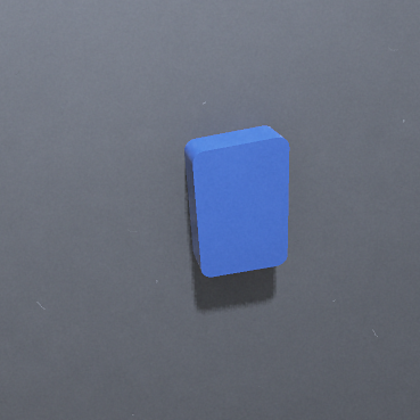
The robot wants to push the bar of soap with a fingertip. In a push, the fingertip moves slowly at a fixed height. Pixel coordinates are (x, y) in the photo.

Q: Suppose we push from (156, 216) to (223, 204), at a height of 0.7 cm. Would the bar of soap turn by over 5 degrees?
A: No.
